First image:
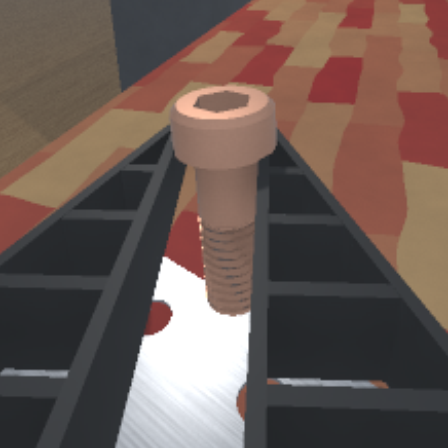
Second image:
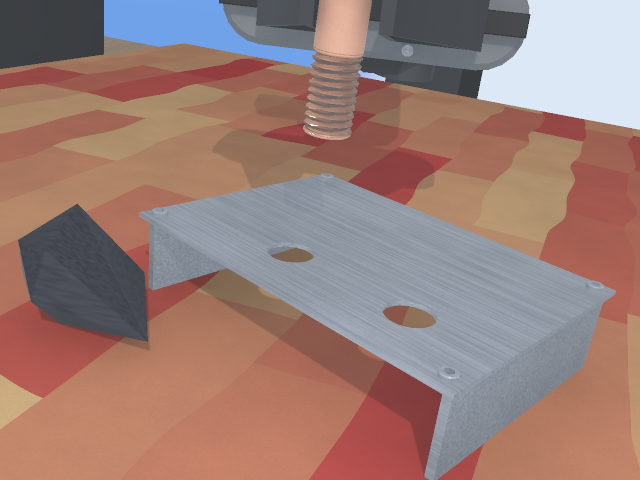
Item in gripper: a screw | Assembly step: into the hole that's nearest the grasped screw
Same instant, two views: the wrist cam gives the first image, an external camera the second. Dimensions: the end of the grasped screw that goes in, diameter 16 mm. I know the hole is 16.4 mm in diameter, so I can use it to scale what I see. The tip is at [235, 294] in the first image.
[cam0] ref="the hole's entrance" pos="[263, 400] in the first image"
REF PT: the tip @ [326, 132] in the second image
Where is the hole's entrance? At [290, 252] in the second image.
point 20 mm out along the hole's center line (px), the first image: [262, 351]
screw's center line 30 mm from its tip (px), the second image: [340, 37]
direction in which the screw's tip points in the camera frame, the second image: [-0.13, 0.89, 0.43]
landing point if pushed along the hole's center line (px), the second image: [311, 253]
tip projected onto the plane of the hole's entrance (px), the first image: [240, 406]

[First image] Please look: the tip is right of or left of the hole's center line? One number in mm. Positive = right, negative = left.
-7.1

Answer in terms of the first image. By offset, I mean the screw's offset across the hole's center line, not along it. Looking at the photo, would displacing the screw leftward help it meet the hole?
No

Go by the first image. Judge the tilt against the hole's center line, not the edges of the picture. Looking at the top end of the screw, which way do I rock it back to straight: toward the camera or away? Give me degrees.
Toward the camera, 2.5°

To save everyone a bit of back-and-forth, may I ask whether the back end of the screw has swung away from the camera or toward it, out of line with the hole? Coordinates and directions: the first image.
Away

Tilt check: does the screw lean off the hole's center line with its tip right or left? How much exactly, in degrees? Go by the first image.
right, 1.2°

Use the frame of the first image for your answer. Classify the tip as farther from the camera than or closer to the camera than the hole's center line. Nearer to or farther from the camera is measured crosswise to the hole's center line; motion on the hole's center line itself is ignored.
closer

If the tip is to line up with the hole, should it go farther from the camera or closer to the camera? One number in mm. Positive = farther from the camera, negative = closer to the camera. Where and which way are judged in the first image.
1.4

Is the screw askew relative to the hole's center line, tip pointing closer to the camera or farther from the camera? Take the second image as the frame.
farther

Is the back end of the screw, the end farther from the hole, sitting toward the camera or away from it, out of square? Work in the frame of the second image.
Toward the camera
